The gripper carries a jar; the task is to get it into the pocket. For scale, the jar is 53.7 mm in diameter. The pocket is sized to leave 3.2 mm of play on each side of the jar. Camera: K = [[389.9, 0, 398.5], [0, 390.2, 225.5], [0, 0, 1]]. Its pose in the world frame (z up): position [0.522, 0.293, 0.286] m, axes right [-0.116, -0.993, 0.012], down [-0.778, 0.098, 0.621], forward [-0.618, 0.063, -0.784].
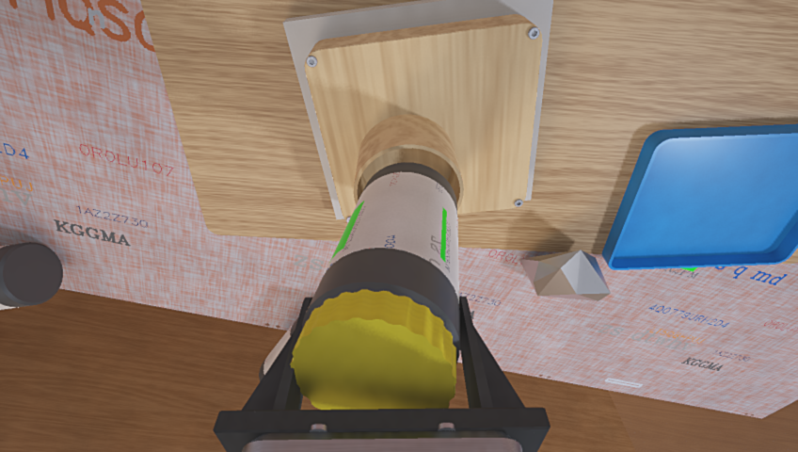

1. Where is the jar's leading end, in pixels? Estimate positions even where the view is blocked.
(408, 206)
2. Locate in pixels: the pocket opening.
(408, 194)
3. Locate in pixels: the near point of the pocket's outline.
(406, 148)
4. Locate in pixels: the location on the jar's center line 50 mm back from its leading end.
(398, 256)
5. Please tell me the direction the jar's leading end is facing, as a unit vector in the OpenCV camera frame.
[0.12, -0.50, 0.86]
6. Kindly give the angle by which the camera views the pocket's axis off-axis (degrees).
34 degrees
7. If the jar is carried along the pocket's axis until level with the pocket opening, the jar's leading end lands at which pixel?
(408, 194)
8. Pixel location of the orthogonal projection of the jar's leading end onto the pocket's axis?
(409, 206)
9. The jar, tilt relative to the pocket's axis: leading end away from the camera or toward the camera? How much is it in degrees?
away, 9 degrees
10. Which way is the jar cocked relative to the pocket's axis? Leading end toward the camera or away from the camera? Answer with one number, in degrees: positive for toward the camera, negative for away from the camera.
-9
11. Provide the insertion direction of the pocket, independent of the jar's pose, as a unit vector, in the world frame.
[0.00, 0.00, -1.00]
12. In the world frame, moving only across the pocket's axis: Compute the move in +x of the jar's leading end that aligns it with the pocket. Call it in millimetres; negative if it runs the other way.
0
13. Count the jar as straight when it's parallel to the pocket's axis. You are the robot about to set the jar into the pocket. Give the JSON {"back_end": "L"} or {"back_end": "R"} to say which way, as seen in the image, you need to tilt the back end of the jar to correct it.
{"back_end": "R"}
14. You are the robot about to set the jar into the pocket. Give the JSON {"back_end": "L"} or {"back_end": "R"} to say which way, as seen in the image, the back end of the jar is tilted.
{"back_end": "L"}
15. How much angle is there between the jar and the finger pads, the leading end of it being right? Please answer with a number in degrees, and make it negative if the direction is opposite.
+8
